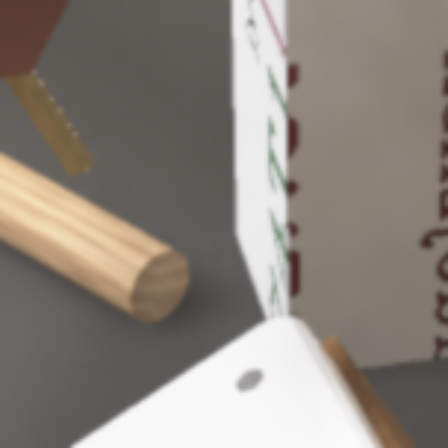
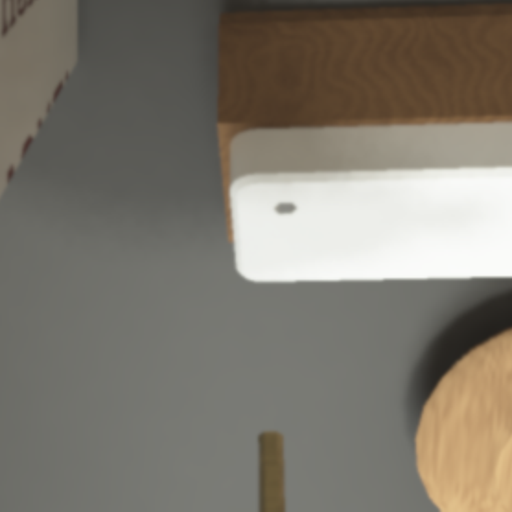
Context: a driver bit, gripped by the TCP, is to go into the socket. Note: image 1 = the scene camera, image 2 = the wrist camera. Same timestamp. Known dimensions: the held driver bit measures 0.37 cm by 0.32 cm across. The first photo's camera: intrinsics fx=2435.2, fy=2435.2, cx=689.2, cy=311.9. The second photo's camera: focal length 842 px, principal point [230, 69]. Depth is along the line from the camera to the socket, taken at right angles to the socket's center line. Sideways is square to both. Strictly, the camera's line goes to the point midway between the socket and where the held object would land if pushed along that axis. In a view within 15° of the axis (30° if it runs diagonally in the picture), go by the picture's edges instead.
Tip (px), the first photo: [81, 167]
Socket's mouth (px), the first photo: [249, 379]
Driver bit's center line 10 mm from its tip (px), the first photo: [39, 105]
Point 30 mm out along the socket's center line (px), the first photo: [128, 224]
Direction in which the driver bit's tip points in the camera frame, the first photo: [0.32, 0.68, 0.66]
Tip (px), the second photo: [270, 434]
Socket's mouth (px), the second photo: [285, 208]
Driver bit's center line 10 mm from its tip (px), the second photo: [271, 507]
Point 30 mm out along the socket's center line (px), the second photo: [293, 378]
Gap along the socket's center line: 37.9 mm
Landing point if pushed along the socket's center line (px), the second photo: [264, 211]
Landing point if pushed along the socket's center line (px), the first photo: [237, 366]
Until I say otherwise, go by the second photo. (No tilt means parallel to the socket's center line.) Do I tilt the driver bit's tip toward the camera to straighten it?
Yes.
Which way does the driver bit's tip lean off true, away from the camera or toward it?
Away
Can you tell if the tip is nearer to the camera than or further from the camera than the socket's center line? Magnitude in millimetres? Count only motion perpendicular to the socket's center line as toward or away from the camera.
Further, 0.6 mm
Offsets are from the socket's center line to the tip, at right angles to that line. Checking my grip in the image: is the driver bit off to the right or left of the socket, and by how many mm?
Left, 3.8 mm
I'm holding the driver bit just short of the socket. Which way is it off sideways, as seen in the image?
Left.
